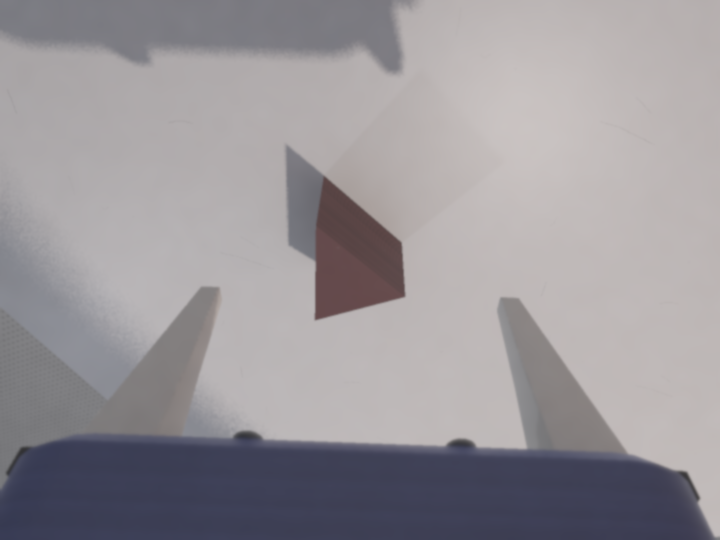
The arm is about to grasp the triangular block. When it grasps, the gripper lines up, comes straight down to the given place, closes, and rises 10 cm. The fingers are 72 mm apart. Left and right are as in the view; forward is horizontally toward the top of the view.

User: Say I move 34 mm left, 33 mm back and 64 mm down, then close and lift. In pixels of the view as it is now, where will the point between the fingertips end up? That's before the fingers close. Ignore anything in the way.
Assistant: (276, 250)

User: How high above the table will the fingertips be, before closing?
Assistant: 17 mm

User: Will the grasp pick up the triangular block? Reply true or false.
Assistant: false

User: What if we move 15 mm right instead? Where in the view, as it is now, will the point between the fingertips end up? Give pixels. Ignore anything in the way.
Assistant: (418, 299)

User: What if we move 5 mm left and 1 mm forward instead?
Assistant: (338, 294)

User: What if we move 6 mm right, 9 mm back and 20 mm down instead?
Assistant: (380, 276)

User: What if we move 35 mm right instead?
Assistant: (494, 300)
